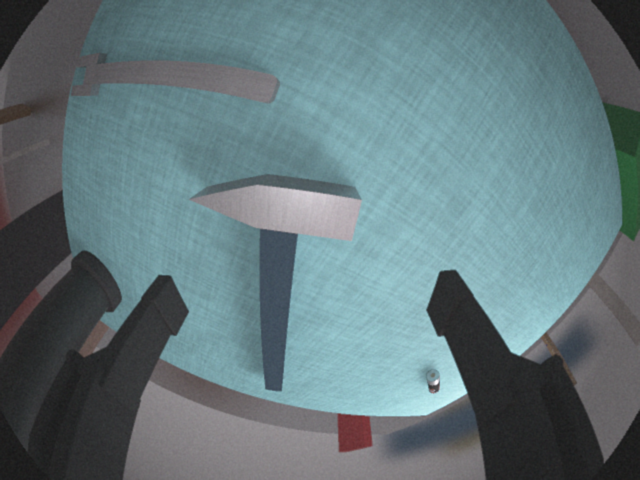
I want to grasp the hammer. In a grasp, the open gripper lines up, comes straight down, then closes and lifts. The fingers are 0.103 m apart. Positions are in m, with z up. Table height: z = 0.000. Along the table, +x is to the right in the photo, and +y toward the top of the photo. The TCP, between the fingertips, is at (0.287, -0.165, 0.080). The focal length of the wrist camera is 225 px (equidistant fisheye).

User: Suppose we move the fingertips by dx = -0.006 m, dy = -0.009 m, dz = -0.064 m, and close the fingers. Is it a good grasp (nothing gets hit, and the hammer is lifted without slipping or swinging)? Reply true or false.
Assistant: true
